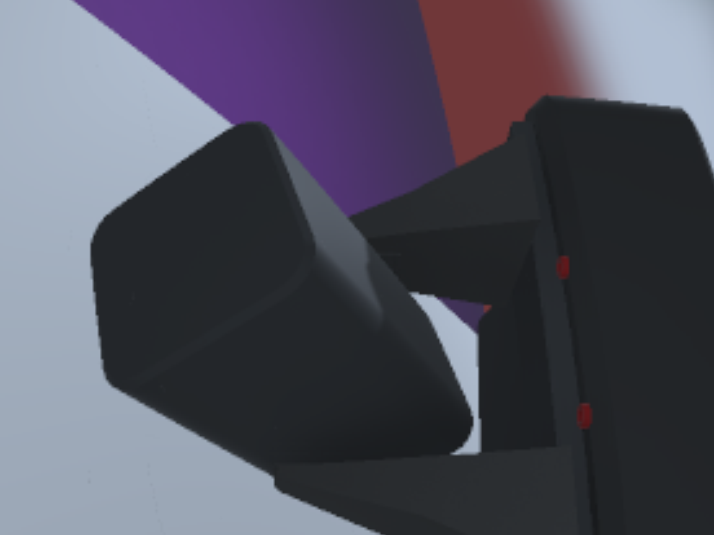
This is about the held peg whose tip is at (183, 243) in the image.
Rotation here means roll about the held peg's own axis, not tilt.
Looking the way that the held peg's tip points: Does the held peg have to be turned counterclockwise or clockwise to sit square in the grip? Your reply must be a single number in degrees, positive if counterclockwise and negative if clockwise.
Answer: +19
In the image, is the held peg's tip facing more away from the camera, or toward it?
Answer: toward
